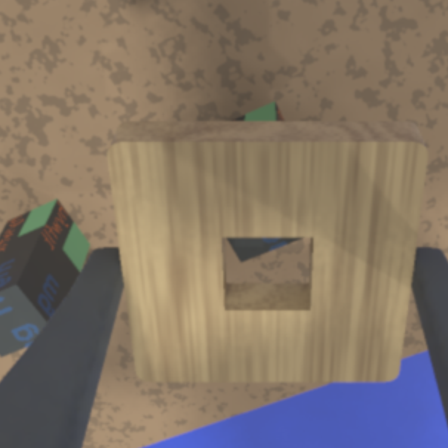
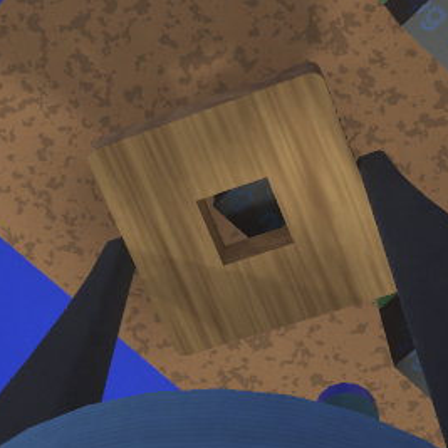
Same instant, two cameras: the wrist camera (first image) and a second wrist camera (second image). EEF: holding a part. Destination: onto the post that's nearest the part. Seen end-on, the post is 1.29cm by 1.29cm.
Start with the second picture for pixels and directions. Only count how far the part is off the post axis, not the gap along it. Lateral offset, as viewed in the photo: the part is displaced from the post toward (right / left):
Left
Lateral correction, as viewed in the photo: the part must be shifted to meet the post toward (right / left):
Right
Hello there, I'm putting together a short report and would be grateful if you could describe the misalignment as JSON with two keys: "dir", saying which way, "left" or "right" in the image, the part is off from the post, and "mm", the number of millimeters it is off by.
{"dir": "left", "mm": 3}
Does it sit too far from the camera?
No.
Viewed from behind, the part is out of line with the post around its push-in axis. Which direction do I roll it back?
Counterclockwise
